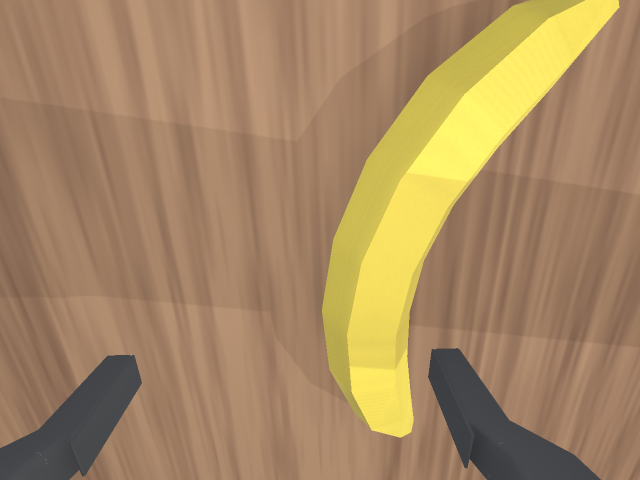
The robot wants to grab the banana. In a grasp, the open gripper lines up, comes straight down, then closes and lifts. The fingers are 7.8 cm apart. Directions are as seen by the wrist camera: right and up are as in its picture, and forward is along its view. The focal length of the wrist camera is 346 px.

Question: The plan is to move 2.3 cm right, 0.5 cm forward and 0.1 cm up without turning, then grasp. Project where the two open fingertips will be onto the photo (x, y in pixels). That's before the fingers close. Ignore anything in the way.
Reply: [228, 360] and [505, 354]

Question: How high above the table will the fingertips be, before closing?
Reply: 3.1 cm

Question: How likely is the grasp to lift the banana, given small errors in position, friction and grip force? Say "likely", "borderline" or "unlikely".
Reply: unlikely
